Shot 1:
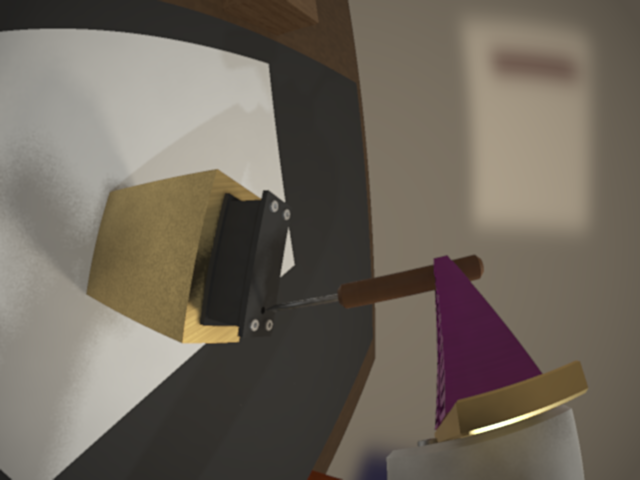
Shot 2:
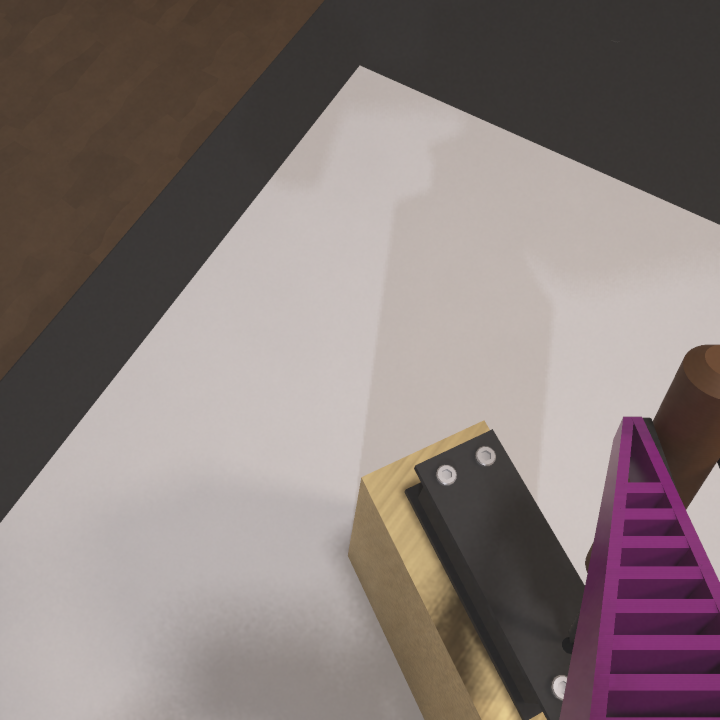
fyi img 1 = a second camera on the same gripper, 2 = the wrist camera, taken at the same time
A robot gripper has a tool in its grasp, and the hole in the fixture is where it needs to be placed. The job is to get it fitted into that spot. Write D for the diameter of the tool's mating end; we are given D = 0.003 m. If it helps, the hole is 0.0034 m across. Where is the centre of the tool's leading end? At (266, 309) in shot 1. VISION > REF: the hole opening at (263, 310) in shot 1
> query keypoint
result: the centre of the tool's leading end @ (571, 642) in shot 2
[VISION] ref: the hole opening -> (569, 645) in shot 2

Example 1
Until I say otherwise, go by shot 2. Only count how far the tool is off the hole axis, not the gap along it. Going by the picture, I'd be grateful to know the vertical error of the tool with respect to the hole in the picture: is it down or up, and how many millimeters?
Up, 0.6 mm
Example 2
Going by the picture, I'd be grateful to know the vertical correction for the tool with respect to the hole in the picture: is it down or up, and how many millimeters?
Down, 0.6 mm
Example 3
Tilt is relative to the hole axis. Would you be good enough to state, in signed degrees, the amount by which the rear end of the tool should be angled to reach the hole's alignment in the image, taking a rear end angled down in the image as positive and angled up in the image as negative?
+18.1°
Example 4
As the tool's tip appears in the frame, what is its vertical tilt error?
Tip tilted down
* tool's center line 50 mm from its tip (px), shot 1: (382, 288)
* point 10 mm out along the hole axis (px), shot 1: (282, 314)
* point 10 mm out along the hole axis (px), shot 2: (584, 642)
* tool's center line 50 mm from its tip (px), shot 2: (637, 525)
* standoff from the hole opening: 1.4 mm
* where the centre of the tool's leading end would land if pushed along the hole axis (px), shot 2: (569, 642)
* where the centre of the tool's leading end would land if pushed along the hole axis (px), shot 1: (263, 309)
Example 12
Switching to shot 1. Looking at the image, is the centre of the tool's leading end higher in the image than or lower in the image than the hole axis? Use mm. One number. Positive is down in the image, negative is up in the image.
-0.6
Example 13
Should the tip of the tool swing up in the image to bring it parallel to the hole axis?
yes
